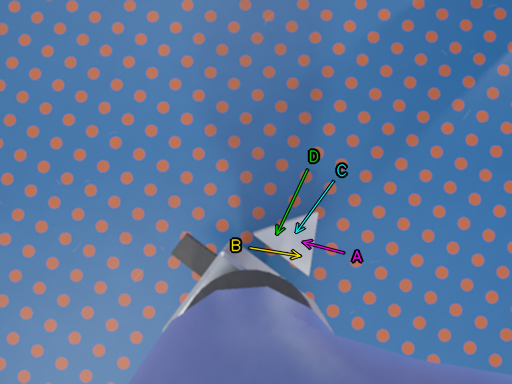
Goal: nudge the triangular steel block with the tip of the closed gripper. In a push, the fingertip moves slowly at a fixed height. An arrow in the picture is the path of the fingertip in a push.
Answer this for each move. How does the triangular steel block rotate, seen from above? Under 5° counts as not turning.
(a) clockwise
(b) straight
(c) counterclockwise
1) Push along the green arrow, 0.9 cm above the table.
c
